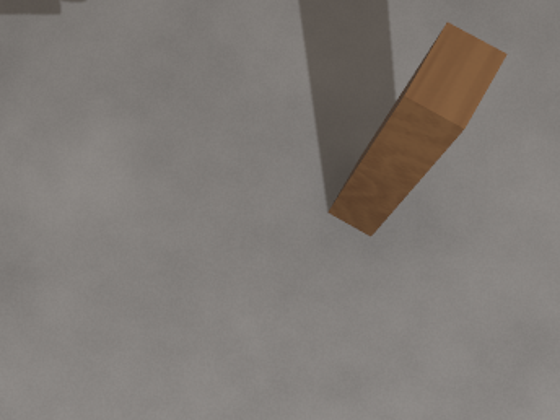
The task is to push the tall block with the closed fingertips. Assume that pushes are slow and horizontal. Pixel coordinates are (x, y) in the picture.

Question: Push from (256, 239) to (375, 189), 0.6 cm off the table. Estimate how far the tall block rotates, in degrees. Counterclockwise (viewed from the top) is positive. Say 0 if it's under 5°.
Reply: 0
